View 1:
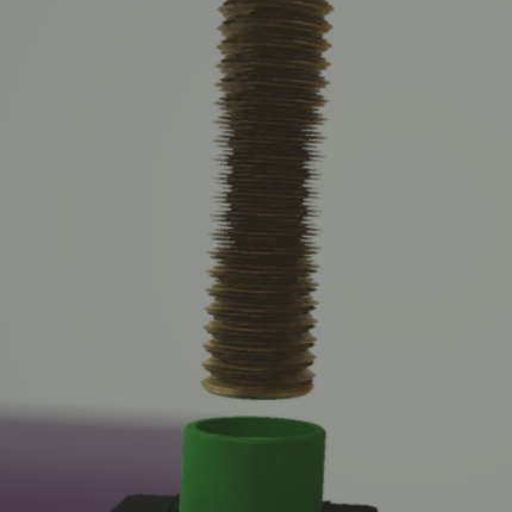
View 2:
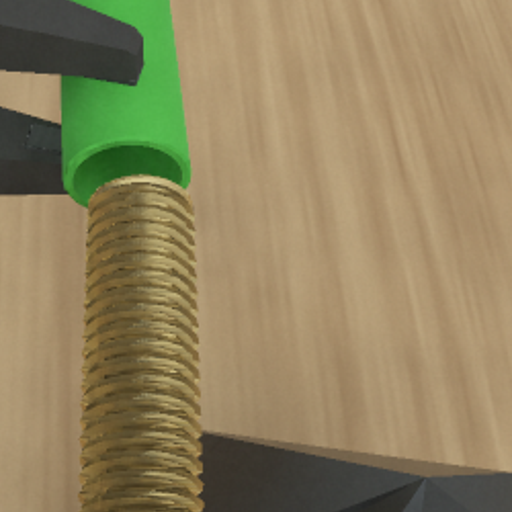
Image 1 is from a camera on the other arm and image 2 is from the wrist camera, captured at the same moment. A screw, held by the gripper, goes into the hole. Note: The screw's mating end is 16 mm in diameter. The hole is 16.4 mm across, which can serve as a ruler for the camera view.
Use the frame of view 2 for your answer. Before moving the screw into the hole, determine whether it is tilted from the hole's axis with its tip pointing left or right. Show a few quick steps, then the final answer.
Tip at (140, 205)
30 mm back along its center line: (140, 390)
If it were straight, that would be at (156, 389)
The difference has a component of 15.5 px left
At about 7.6 px/mm, that's 15.5 / 7.6 = 2.0 mm
Its tail end leans asin(2.0 / 30) = 4° that way, so its tip points right
Final answer: Right
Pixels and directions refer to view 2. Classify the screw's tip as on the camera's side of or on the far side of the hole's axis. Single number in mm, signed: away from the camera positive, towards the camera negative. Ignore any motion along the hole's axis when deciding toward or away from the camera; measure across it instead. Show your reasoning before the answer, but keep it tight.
View 2: tip at (140, 205), hole at (127, 180)
View 1: tip at (258, 389), hole at (256, 427)
Let g be the gap along the axis, d the offset away from view 2's camera, and s the offset to the right in view 2
s ≈ 1.6 mm
In view 2 it looks 3.8 mm out along the axis: 0.79 g + 0.61 d = 3.8
In view 1 it looks 0.0 mm across the axis (right is positive): 1.0 d + 0.09 s = 0.0
Solving: g = 4.9 mm, d = -0.1 mm
Final answer: -0.1
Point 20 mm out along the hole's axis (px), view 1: (264, 281)
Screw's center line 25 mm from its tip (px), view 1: (266, 209)
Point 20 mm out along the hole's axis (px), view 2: (136, 294)
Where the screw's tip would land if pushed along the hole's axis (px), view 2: (138, 178)
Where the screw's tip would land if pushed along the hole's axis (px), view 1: (256, 425)
